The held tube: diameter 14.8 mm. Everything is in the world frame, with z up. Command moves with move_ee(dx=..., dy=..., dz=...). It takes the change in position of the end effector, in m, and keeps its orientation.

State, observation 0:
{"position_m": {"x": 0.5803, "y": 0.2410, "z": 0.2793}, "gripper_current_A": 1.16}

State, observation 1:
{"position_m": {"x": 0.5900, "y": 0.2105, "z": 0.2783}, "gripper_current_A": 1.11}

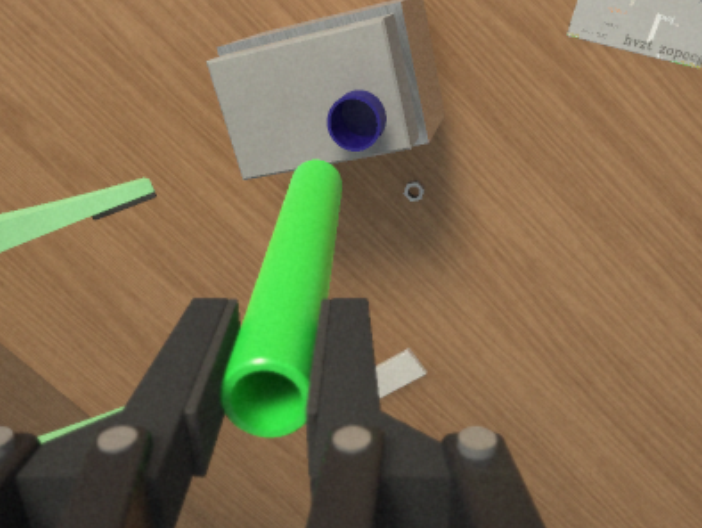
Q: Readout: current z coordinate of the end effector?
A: 0.2783 m

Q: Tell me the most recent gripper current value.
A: 1.11 A

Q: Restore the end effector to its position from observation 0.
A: move_ee(dx=-0.0097, dy=0.0305, dz=0.0010)
